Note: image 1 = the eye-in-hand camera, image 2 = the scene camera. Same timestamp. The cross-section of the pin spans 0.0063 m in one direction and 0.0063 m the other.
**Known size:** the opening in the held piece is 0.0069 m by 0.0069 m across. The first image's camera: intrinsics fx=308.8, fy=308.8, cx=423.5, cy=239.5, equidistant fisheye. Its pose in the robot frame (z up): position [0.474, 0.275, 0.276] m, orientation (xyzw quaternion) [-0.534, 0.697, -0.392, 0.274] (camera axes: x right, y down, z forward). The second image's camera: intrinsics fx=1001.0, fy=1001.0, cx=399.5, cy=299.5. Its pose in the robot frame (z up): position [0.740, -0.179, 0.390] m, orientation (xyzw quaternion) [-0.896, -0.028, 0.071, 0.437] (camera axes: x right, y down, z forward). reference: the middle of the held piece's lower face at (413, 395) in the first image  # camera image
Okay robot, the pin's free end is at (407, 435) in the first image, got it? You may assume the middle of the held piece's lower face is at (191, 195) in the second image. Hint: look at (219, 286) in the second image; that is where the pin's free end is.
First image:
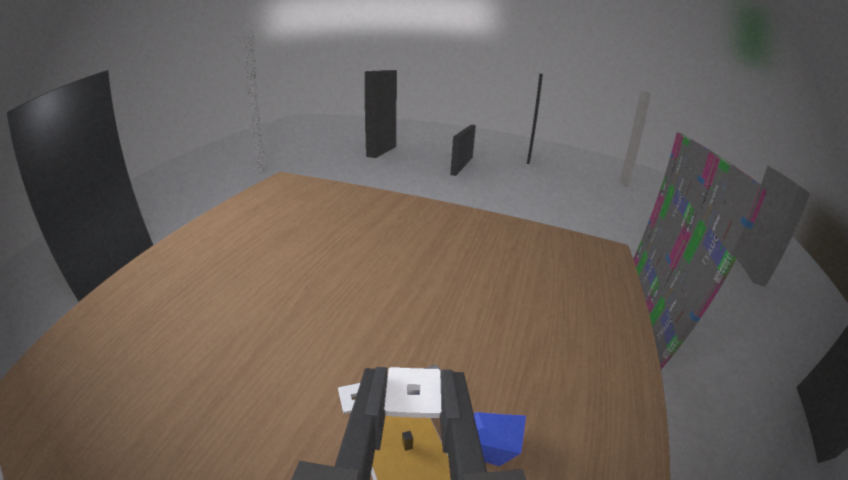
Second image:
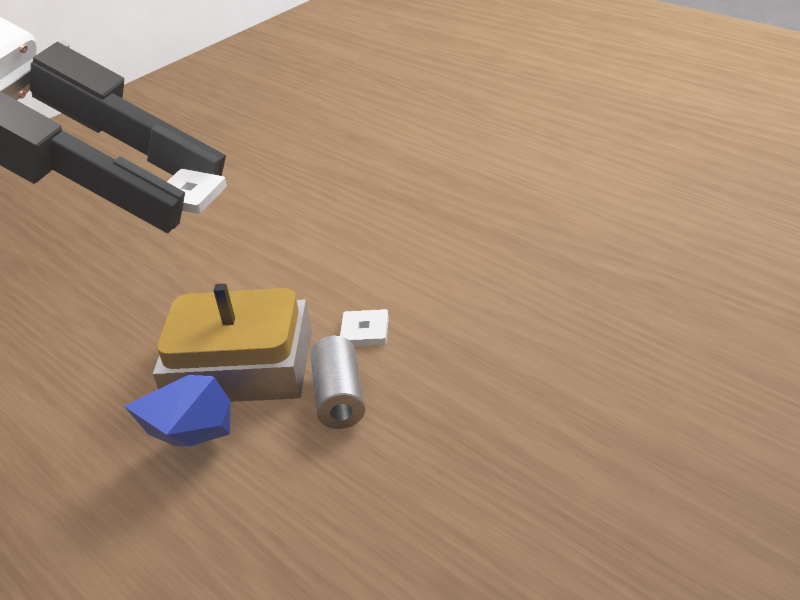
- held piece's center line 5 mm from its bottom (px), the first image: (413, 390)
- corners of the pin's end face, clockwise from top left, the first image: (401, 432), (410, 430), (413, 437), (404, 440)
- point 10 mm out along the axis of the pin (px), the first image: (407, 430)
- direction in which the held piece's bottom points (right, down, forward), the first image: [-0.04, 0.86, 0.50]
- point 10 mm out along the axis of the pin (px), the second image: (216, 272)
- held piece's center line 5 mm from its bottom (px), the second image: (189, 187)
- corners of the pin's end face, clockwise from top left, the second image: (215, 283), (226, 283), (224, 290), (213, 290)
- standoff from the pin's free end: 63 mm
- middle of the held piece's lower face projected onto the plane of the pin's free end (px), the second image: (216, 290)
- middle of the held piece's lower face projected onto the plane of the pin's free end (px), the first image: (412, 435)

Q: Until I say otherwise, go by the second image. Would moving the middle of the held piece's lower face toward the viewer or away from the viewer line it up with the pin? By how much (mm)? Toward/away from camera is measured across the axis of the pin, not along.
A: away, 3 mm

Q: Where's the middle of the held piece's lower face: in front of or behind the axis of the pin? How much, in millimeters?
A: in front, 3 mm

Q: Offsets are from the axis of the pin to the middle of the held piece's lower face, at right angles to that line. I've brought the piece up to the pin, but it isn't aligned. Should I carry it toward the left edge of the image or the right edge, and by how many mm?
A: The right edge, 2 mm

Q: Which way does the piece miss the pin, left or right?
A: left

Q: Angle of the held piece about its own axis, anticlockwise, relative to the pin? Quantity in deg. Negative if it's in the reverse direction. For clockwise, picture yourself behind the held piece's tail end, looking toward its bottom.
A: -21.0

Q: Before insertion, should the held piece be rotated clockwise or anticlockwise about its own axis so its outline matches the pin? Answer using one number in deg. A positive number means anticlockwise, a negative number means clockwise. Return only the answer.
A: 21.0

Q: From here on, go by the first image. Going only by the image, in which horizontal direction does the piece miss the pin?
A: Rightward

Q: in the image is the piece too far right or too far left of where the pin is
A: too far right
